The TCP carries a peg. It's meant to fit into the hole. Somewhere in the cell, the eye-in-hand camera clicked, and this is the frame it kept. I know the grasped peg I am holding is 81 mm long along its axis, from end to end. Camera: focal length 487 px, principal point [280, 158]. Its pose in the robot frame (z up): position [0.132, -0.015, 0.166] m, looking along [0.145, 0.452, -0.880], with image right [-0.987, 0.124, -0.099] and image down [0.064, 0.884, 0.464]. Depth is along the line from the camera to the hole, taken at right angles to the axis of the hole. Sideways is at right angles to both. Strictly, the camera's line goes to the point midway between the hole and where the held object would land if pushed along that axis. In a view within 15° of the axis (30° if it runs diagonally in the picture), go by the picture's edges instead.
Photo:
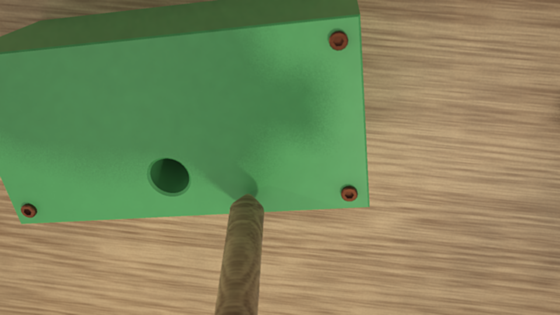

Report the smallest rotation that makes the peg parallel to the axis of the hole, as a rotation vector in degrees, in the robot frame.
[9, 4, 0]
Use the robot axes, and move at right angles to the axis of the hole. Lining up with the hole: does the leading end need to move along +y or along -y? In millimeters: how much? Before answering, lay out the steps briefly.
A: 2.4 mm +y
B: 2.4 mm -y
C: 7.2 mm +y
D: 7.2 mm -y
Move right ≈ -23.1 mm, along [-0.85, 0.52, 0.00]
Move to the far side ≈ 5.7 mm, along [0.52, 0.85, 0.00]
y: -23.1 × 0.52 + 5.7 × 0.85 = -7.2 mm
=> D
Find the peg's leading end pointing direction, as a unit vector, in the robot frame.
[0.06, -0.16, -0.98]
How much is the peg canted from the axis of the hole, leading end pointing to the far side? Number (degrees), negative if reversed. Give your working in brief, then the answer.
Leading end at [248, 197]
30 mm back along its center line: [239, 281]
If it were straight, that would be at [228, 266]
The difference has a component of 10.6 px to the far side
At about 3.28 px/mm, that's 10.6 / 3.28 = 3.2 mm
Its rear end leans asin(3.2 / 30) = 6° that way, so its leading end points to the near side
=> -6
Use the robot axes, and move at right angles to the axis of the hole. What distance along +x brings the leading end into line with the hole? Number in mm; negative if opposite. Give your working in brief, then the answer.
Move right ≈ -23.1 mm, along [-0.85, 0.52, 0.00]
Move to the far side ≈ 5.7 mm, along [0.52, 0.85, 0.00]
x: -23.1 × -0.85 + 5.7 × 0.52 = 22.6 mm
=> 22.6
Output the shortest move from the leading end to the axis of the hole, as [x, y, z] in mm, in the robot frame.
[22.7, -7.1, 0.0]
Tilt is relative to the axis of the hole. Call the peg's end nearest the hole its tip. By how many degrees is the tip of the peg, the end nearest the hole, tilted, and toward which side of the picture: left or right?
8° to the left
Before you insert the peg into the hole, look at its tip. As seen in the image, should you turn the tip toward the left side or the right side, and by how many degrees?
The right side, 8 degrees
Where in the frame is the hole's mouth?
[168, 177]
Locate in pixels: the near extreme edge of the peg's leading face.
[250, 194]
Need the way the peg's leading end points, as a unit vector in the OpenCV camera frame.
[0.02, -0.60, 0.80]
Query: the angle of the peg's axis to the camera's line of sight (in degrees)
41 degrees
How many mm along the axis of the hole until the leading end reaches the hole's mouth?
1.9 mm
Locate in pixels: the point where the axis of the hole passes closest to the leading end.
[166, 180]
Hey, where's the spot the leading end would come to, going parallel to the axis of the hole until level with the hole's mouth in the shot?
[249, 194]
